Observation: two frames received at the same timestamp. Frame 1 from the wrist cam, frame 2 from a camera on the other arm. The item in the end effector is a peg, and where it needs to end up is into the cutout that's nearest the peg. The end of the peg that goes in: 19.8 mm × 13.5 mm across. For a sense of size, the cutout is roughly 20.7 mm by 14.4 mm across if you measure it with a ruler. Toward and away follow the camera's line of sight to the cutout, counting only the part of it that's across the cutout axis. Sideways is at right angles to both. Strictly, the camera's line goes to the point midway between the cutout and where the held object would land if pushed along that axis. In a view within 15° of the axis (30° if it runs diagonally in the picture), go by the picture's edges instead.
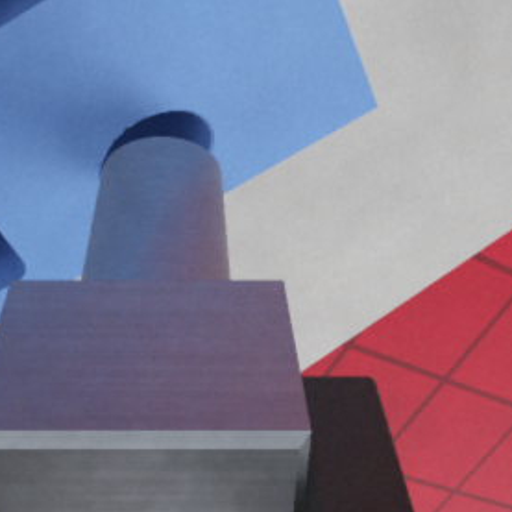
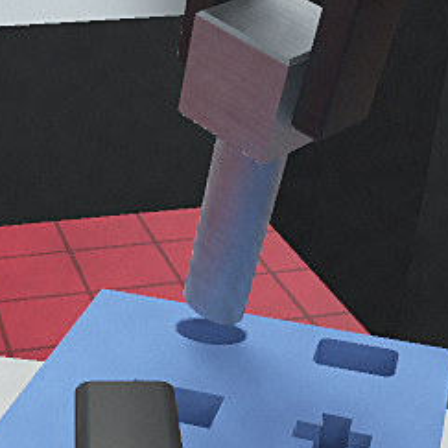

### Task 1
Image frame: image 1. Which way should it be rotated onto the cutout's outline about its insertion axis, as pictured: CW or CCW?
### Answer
CCW
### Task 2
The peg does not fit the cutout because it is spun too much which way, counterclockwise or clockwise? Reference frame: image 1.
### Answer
clockwise
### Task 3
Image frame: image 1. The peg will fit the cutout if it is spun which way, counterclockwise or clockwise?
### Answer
counterclockwise
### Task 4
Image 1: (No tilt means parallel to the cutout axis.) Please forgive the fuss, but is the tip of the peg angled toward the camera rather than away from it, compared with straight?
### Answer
No
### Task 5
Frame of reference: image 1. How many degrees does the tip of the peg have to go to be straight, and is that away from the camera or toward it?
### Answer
9°, toward the camera
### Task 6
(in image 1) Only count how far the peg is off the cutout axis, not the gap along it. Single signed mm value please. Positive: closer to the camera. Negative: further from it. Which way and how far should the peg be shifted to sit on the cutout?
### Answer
-2
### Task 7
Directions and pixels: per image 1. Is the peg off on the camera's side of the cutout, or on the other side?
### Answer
the camera's side
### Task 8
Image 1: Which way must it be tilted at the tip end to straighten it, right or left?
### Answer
left
